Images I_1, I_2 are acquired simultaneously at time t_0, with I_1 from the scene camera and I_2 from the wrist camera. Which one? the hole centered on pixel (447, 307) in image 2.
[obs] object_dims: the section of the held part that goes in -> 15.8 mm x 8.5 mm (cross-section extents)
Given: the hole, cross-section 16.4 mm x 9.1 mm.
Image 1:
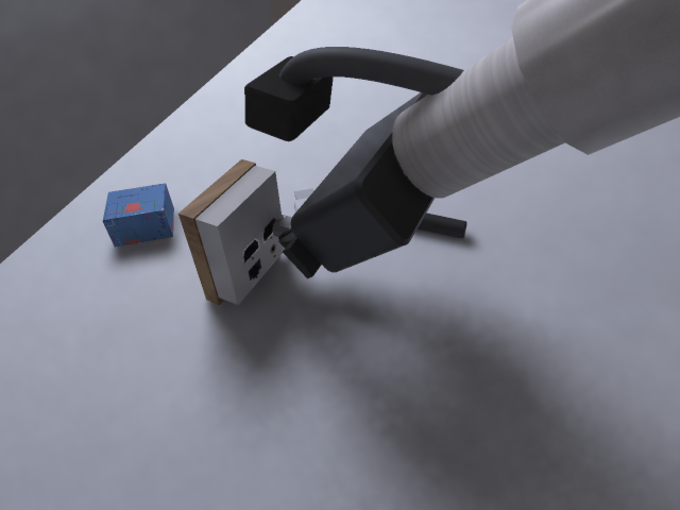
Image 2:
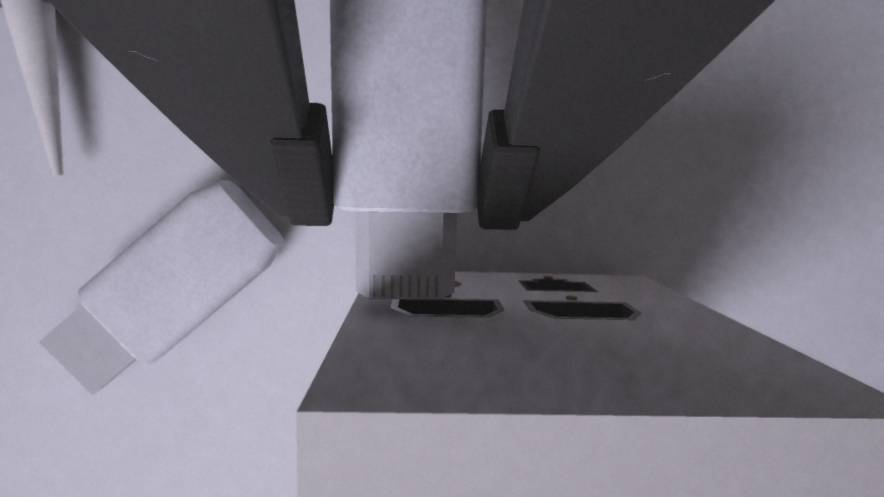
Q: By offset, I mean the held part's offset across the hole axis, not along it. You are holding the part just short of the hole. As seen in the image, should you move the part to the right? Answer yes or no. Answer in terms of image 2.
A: Yes

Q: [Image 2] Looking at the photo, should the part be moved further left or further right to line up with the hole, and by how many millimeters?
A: Further right, 7.0 mm

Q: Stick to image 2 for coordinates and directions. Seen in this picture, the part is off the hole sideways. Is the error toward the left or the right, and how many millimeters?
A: Toward the left, 7.0 mm

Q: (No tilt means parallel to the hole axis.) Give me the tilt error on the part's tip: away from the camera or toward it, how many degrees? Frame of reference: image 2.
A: Away from the camera, 4°

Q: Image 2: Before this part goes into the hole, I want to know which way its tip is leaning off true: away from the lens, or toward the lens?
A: Away from the lens
